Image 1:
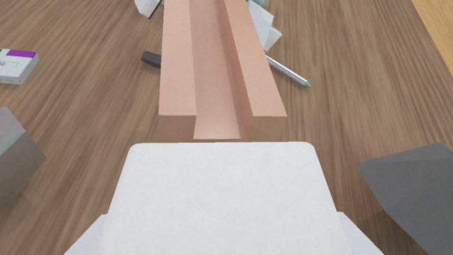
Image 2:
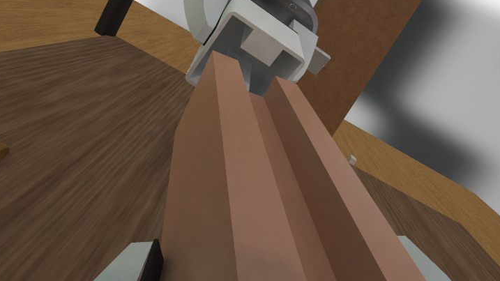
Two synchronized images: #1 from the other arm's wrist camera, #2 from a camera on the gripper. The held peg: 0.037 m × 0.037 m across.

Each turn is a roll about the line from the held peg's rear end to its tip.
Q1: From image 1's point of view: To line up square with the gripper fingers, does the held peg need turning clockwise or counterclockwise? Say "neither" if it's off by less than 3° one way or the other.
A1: clockwise

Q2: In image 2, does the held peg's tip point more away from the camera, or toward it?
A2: away
